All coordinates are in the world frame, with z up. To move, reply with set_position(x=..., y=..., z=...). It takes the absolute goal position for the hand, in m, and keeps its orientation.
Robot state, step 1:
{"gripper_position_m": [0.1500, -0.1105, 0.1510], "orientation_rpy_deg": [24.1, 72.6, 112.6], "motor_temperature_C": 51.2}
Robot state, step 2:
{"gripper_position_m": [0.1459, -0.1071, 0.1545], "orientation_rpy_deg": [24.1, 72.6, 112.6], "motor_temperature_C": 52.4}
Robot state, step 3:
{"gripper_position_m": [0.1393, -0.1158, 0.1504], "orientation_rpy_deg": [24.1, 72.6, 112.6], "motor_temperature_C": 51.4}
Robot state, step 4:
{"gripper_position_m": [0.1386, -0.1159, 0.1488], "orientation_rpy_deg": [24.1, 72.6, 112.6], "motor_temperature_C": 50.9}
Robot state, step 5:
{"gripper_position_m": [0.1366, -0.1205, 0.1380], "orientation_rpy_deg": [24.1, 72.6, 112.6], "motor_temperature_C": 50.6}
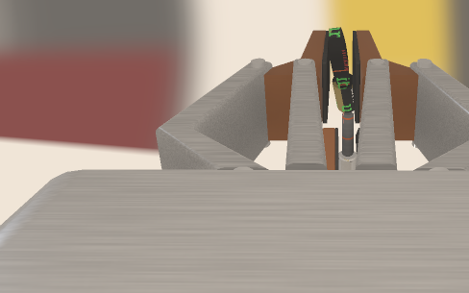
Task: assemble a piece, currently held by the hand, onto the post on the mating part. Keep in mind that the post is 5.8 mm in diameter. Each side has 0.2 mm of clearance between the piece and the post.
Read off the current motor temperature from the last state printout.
50.6 C

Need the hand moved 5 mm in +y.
set_position(x=0.1366, y=-0.1155, z=0.1380)
